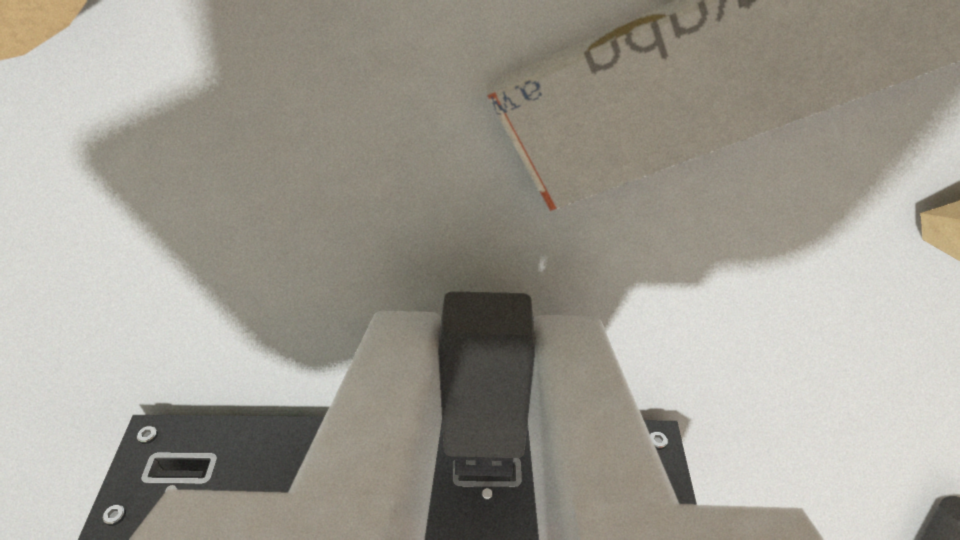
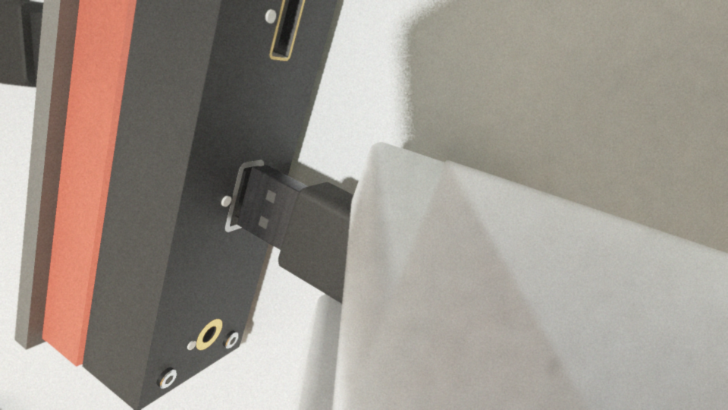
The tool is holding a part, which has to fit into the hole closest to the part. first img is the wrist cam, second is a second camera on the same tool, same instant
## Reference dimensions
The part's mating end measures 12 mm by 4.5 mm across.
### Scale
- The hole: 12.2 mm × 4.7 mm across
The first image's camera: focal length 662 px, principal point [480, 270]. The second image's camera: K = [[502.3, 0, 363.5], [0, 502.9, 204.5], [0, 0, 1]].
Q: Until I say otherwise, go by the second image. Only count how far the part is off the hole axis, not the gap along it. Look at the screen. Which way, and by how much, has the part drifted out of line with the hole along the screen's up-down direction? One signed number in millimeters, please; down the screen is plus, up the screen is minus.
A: -1 mm
